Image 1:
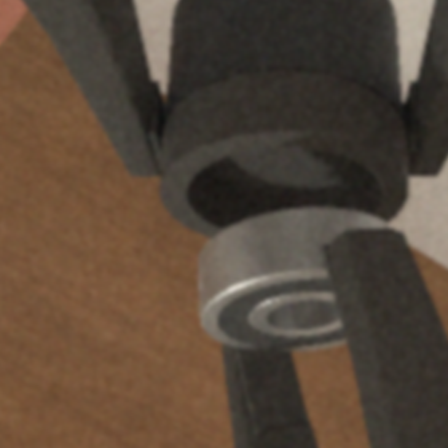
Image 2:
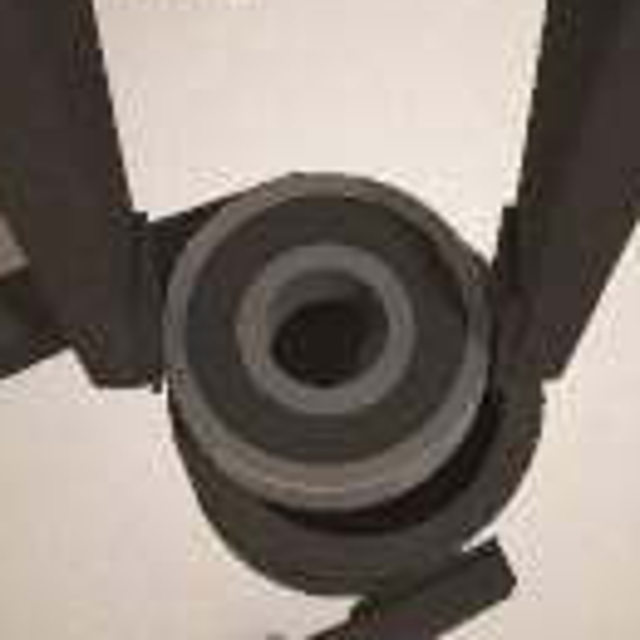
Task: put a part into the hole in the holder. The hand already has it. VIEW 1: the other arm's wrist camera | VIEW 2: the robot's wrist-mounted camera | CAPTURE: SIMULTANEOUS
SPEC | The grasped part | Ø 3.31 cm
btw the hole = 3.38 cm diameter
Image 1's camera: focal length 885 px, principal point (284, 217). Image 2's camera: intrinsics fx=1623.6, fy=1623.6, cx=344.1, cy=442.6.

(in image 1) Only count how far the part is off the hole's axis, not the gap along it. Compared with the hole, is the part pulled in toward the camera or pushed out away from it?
Pulled in
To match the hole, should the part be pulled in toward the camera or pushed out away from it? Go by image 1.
Pushed out
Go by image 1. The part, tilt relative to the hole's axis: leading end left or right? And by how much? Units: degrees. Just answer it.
5° left
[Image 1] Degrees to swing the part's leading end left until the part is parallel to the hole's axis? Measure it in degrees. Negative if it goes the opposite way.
-5
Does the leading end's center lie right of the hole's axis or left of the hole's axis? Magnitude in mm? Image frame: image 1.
2.5 mm right
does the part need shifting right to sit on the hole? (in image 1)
no
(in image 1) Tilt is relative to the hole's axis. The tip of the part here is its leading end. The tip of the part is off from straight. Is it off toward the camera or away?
away
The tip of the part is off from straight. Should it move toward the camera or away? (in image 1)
toward
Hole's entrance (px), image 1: (284, 198)
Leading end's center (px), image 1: (299, 257)
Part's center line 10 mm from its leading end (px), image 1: (305, 314)
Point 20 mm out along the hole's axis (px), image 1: (284, 306)
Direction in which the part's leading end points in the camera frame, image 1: [-0.09, -0.88, 0.48]
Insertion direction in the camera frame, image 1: [0.00, -0.89, 0.45]
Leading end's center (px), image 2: (329, 356)
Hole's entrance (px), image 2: (357, 388)
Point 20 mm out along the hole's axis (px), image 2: (366, 350)
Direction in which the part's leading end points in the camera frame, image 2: [0.03, 0.23, 0.97]
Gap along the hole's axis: 12.5 mm
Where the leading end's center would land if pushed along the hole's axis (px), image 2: (326, 379)
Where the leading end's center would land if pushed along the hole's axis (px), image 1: (298, 190)
